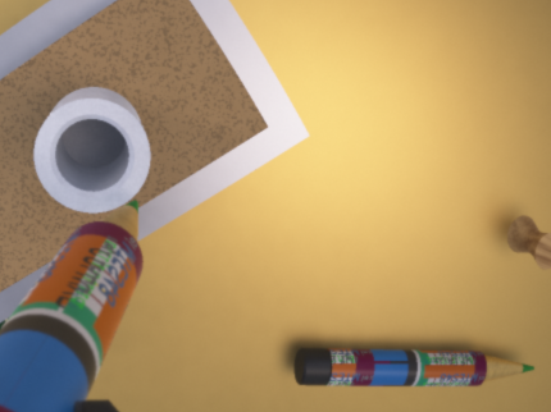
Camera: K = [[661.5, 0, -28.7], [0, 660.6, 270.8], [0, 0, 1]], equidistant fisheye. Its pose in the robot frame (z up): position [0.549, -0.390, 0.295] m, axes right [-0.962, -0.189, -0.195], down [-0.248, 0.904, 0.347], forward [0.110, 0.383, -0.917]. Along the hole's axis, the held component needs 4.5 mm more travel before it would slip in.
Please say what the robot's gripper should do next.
Swing the held component's rear end 12.0° to the right and 5.0° toward the top of the picture, pivoting on its leading end. Shift the held component 12.8 mm to the left and 11.8 mm toward the top of the picture. Then push it straight in.
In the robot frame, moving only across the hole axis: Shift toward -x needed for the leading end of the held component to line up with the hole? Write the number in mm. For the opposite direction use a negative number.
-14.9
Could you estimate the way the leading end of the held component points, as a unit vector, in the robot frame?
[-0.19, -0.13, -0.97]
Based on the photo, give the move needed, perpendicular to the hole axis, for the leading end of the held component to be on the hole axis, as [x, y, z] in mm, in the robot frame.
[14.9, -9.1, 0.0]
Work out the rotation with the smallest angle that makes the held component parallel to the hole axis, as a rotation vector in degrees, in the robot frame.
[7, -11, 0]
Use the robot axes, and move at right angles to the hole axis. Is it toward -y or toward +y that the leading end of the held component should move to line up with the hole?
-y
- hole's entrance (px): (92, 156)
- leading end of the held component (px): (134, 203)
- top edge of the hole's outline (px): (93, 119)
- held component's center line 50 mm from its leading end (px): (93, 276)
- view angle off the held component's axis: 21.2°
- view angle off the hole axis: 10.5°
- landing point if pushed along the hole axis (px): (134, 199)
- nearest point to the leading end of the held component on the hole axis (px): (91, 159)
